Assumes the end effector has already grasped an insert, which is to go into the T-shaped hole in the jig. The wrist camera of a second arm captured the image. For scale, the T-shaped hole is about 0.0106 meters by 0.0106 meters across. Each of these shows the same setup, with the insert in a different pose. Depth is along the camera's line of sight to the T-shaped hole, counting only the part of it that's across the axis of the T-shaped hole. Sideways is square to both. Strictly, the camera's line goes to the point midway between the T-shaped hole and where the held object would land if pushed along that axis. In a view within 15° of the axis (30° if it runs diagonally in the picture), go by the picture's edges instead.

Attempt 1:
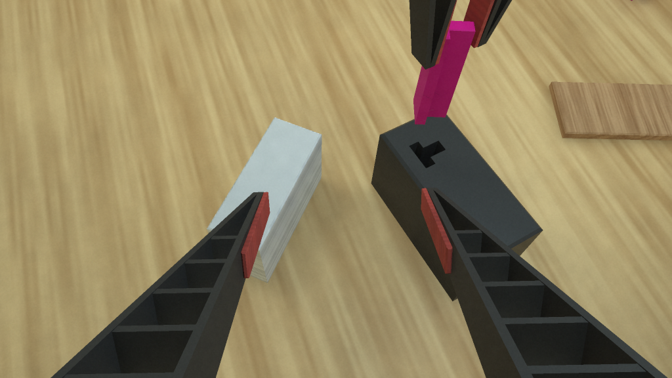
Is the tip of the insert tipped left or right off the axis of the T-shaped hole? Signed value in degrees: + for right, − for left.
0
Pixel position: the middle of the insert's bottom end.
[429, 112]
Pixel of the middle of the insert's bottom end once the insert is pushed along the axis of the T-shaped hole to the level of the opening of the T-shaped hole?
[417, 152]
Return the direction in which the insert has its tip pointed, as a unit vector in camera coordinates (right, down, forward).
[-0.03, 0.49, 0.87]
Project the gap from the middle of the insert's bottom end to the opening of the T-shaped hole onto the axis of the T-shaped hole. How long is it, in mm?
22.1 mm

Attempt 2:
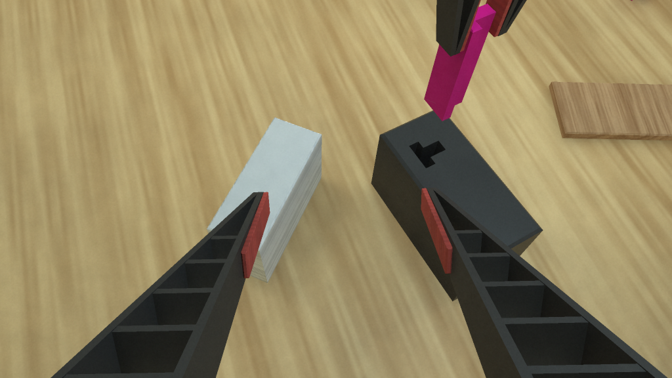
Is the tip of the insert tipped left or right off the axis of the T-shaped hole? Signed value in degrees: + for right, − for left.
0
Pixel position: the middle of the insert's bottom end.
[445, 104]
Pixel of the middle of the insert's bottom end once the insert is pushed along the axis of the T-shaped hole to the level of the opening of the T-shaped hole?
[429, 151]
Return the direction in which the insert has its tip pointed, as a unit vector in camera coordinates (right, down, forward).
[-0.03, 0.49, 0.87]
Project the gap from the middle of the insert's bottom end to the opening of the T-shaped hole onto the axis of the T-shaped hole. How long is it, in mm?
25.4 mm

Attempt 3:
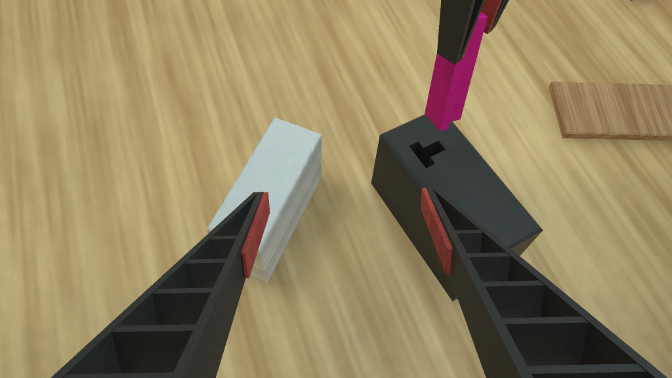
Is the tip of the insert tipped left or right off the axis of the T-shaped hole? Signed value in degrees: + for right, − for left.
5
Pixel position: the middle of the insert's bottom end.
[444, 120]
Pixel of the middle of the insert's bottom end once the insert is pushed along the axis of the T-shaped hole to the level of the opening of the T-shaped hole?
[434, 148]
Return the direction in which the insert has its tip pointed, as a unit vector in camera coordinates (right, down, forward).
[-0.04, 0.72, 0.70]
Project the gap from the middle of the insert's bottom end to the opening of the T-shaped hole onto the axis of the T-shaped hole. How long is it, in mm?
16.4 mm

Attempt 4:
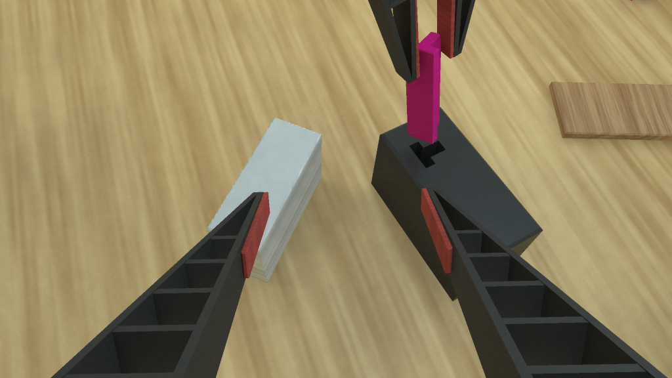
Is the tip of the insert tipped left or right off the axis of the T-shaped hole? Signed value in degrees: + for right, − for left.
13
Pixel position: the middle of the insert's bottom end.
[427, 131]
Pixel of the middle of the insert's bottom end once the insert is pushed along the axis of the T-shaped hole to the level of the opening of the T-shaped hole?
[423, 142]
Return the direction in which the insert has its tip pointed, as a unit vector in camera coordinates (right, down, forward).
[0.13, 0.66, 0.74]
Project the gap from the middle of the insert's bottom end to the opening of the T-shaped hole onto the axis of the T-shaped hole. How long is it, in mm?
6.9 mm

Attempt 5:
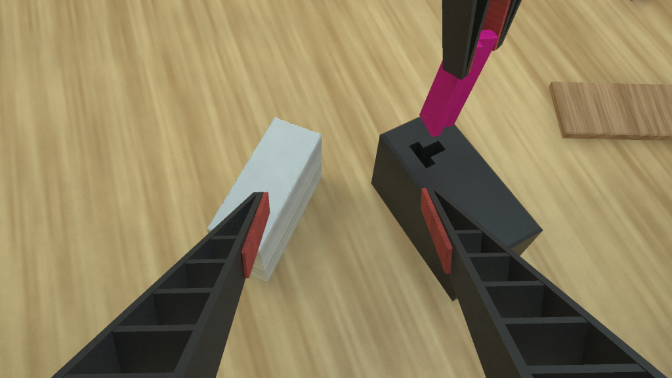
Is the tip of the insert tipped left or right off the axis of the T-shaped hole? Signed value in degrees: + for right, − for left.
-5
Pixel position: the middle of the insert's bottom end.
[437, 124]
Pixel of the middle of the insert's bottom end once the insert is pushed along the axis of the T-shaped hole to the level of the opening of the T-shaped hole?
[429, 150]
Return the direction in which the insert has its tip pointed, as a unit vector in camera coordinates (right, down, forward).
[-0.17, 0.59, 0.79]
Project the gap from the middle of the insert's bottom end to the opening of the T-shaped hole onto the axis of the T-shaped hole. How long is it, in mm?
15.0 mm
